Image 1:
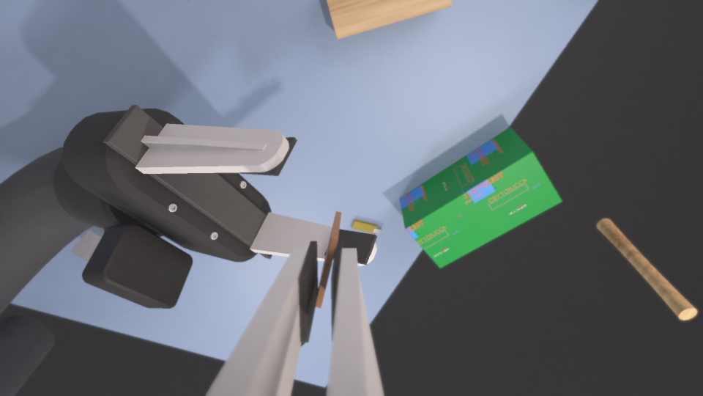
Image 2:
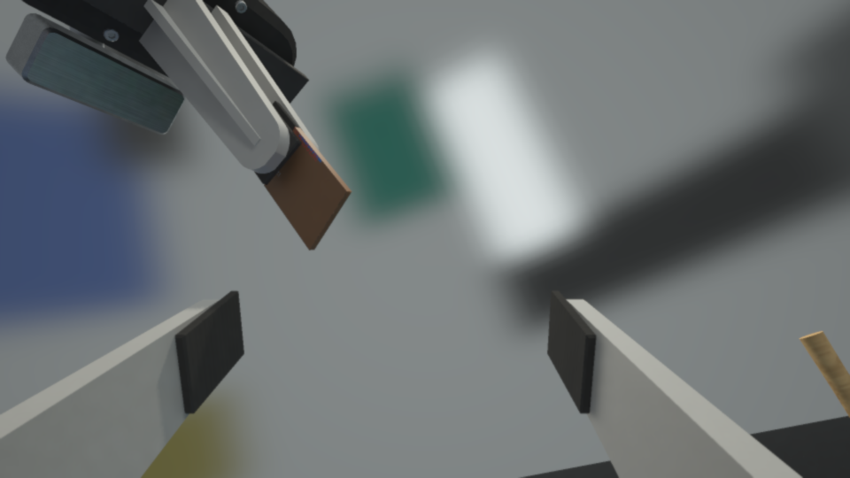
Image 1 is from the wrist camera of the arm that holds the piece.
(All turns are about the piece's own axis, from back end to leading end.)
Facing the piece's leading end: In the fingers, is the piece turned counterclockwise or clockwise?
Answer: Counterclockwise

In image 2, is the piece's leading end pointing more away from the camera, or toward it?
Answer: Toward

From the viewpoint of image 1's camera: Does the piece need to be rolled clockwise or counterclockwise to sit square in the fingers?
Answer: Counterclockwise

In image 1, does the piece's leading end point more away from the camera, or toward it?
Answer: Away
